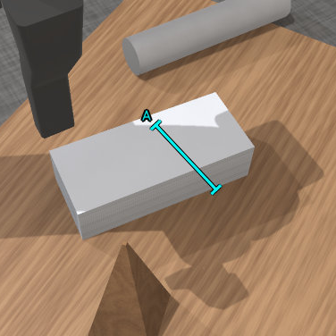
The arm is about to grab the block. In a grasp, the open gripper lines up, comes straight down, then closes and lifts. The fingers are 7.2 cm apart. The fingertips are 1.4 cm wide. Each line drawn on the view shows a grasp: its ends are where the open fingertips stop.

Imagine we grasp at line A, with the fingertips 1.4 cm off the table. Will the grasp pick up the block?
Yes.
